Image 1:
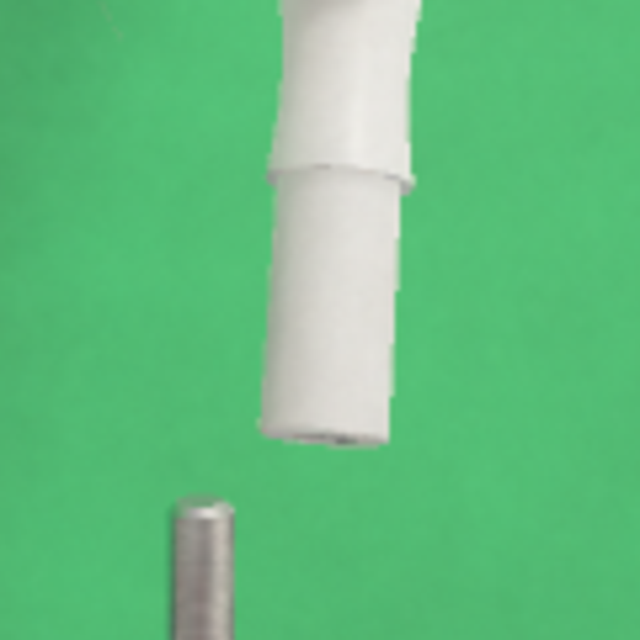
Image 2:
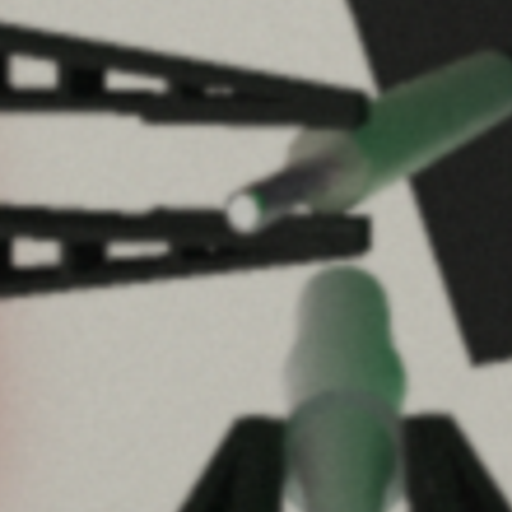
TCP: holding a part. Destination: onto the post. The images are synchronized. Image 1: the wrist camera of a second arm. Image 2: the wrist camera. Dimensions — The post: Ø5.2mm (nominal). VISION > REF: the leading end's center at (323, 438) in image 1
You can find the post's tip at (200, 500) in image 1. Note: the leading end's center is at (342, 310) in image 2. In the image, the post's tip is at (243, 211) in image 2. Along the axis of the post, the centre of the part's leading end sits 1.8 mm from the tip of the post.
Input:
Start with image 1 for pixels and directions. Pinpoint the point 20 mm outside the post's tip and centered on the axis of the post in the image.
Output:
(200, 243)

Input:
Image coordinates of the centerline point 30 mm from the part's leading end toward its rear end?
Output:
(344, 96)

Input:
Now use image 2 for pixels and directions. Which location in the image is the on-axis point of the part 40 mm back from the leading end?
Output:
(344, 458)

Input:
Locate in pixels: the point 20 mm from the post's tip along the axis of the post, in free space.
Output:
(172, 247)

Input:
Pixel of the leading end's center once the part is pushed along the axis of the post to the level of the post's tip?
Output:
(348, 306)

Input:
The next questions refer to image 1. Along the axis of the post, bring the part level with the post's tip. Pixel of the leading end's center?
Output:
(323, 460)

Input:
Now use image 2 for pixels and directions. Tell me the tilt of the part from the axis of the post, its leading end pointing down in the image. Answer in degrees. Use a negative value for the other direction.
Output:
-4

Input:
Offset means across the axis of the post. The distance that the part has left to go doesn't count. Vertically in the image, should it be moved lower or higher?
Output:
Higher

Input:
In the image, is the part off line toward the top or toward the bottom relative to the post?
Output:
Toward the bottom

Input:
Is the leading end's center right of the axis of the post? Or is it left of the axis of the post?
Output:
right

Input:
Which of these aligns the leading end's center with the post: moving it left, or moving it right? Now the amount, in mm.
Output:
left, 13.2 mm

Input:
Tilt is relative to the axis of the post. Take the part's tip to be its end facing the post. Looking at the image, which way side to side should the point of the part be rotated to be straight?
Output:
Right

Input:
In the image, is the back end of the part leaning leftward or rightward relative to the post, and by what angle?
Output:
Rightward, 19°

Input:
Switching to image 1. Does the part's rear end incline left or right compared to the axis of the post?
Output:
right

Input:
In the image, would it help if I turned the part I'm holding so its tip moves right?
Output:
Yes
